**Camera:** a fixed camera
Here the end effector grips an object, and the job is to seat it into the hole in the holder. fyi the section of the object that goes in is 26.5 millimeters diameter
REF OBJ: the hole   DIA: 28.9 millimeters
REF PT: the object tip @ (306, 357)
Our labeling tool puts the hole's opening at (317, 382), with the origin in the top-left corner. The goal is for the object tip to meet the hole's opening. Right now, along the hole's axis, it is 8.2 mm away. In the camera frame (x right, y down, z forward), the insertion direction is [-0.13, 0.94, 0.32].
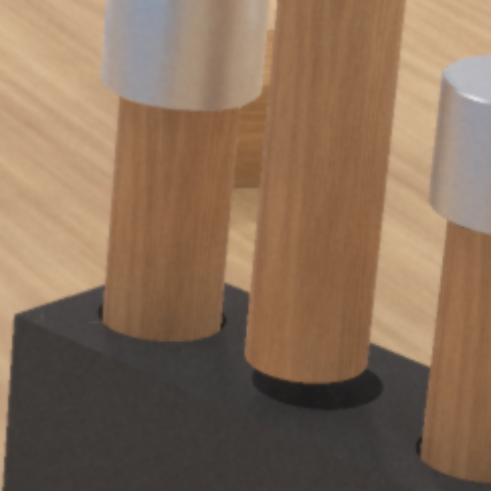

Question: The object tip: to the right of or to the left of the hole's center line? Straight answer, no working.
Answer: left
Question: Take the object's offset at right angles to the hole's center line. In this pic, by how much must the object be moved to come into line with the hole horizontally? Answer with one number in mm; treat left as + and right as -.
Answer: -3.0 mm
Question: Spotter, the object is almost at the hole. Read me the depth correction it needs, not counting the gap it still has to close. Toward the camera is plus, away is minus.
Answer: -6.1 mm
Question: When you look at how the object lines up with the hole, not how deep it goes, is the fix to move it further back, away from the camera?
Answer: Yes
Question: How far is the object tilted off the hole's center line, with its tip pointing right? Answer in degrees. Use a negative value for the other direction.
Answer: 0
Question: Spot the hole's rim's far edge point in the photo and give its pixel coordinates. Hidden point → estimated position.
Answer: (319, 356)
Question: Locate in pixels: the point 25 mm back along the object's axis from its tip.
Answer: (316, 250)
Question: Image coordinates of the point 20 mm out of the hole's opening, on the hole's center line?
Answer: (325, 297)
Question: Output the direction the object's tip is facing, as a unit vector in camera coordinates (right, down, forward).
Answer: [-0.13, 0.94, 0.32]
